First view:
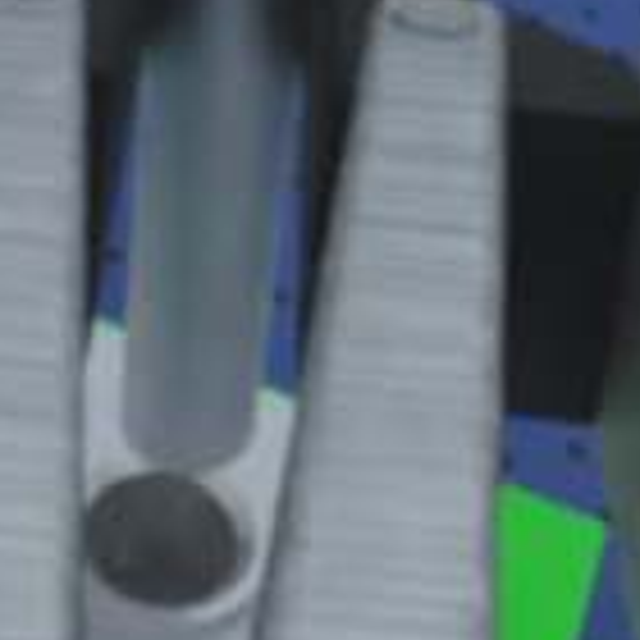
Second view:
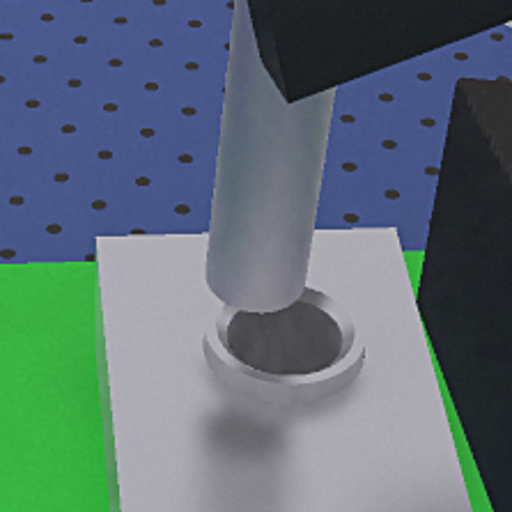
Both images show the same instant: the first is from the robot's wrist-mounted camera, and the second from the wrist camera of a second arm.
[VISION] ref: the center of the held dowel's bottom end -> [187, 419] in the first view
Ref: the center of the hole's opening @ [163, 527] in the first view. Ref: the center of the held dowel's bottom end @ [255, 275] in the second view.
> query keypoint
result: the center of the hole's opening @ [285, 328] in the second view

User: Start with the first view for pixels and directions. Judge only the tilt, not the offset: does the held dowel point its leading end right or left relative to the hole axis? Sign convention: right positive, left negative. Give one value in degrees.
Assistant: 6

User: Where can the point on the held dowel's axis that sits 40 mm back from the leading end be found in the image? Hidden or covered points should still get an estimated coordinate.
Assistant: [224, 43]

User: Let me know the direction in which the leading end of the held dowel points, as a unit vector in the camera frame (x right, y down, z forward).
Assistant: [-0.08, 0.80, 0.59]

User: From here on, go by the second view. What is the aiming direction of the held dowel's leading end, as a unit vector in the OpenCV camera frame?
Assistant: [0.00, 0.73, 0.68]

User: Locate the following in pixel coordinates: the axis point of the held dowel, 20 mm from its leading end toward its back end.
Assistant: [272, 142]

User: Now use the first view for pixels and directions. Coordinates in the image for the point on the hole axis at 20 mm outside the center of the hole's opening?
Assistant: [206, 367]

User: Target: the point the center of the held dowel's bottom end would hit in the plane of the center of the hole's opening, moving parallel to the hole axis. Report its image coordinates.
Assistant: [169, 487]

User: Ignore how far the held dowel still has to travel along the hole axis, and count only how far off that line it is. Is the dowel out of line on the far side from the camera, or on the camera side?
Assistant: On the far side from the camera, 4.0 mm.

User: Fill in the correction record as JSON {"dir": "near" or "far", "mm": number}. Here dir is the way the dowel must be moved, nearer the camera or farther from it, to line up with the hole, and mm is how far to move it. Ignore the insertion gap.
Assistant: {"dir": "near", "mm": 4.0}

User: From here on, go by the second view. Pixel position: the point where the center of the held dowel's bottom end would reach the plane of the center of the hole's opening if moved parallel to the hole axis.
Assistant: [251, 335]

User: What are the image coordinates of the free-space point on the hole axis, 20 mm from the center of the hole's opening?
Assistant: [296, 189]

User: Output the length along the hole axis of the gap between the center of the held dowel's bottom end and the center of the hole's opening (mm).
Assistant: 8.8 mm
